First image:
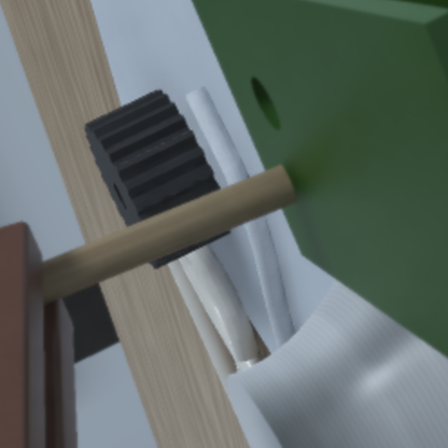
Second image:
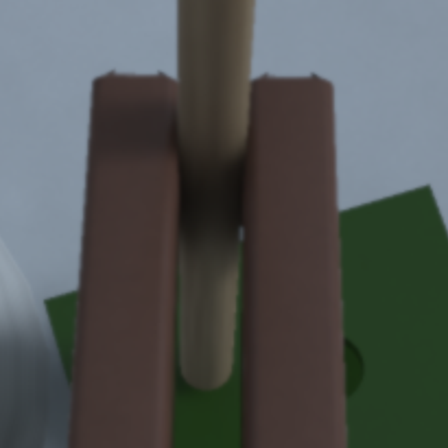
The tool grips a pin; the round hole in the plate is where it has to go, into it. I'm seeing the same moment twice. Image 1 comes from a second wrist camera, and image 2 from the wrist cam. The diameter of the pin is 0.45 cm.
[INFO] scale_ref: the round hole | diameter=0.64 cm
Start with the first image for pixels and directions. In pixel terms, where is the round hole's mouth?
[265, 103]

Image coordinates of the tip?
[288, 183]

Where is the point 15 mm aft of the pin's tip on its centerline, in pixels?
[162, 234]

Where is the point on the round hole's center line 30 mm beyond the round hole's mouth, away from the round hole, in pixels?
[13, 225]

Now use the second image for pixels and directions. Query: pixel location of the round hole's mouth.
[328, 367]

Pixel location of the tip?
[206, 365]

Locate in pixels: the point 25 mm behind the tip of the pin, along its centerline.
[209, 249]

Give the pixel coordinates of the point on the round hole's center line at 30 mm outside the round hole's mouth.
[356, 265]

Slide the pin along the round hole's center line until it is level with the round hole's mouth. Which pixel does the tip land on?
[206, 366]

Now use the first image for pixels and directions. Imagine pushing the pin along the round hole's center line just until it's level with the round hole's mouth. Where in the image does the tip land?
[291, 182]

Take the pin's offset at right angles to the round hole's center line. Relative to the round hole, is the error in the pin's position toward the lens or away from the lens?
Away from the lens

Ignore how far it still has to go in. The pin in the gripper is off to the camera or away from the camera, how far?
Away from the camera, 6.1 mm.

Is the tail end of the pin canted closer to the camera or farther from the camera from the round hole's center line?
Farther

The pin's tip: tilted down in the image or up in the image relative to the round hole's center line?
Down

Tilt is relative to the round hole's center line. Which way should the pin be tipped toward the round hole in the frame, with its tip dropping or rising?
rising

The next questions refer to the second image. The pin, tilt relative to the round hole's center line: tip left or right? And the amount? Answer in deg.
0.4 degrees left

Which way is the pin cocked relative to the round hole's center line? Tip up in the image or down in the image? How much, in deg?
6.0 degrees down

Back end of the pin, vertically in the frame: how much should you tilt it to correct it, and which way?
6.0°, down
